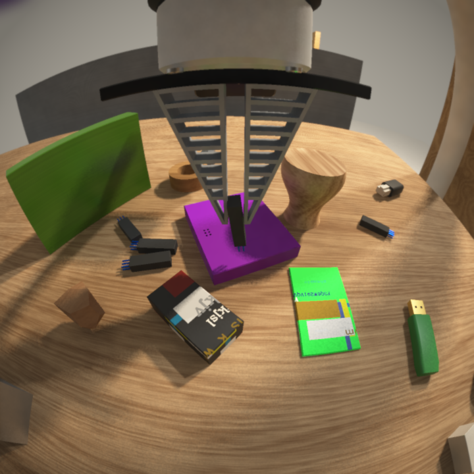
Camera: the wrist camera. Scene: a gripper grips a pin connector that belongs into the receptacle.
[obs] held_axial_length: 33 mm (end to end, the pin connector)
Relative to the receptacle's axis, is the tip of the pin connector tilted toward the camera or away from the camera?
away
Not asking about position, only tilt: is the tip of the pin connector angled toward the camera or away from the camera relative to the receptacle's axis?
away
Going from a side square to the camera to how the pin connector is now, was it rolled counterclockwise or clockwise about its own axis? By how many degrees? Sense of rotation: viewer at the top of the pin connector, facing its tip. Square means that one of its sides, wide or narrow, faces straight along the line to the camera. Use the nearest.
Can't tell exactly from this view: probably between 34 deg clockwise and 5 deg counterclockwise. A closer look or another angle would help.
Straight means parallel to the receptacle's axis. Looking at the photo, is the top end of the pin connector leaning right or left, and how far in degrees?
Left, 9°
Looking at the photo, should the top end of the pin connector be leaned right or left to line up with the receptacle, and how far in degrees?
Right, 9°
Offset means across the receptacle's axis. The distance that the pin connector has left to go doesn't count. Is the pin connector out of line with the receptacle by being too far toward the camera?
Yes
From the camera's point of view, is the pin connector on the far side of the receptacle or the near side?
The near side
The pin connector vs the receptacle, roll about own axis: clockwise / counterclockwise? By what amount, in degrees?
Unclear from this view: probably between 40 deg clockwise and 2 deg clockwise. A closer look or another angle would help.
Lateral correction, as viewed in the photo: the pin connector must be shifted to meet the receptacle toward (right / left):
Left
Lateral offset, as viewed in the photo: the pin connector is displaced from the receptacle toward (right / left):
Right
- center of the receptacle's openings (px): (207, 232)
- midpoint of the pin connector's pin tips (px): (241, 247)
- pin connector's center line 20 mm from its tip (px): (237, 221)
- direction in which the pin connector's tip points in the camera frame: [0.12, 0.66, 0.75]
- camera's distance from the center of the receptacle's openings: 14.6 cm
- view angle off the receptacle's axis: 47 deg
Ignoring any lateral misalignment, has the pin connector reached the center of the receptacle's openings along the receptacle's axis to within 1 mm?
no
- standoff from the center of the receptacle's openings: 9.4 mm
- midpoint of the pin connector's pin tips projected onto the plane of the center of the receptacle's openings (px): (240, 258)
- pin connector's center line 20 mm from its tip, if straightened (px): (243, 219)
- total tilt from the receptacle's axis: 9 deg
